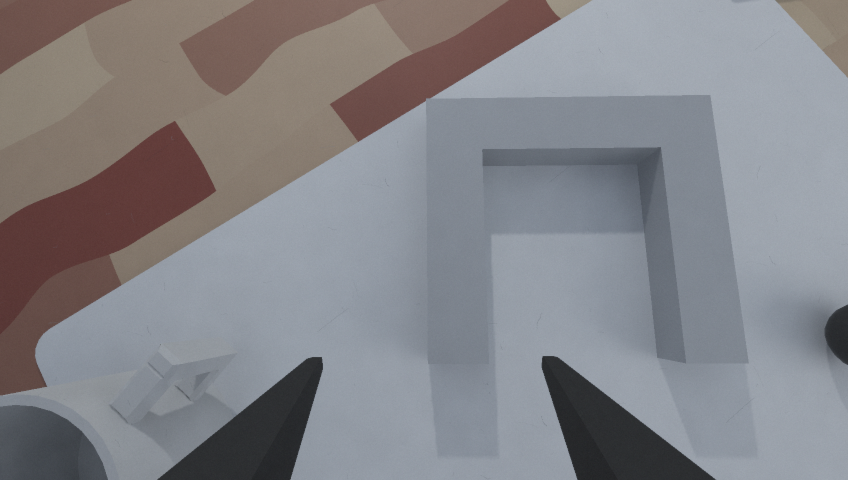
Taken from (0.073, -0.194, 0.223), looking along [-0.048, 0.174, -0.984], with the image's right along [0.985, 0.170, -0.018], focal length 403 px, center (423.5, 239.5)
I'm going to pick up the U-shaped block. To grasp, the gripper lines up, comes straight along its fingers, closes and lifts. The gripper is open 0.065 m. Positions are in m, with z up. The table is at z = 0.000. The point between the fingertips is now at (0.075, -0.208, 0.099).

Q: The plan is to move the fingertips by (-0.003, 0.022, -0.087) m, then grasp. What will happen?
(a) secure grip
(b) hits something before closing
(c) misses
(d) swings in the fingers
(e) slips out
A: a
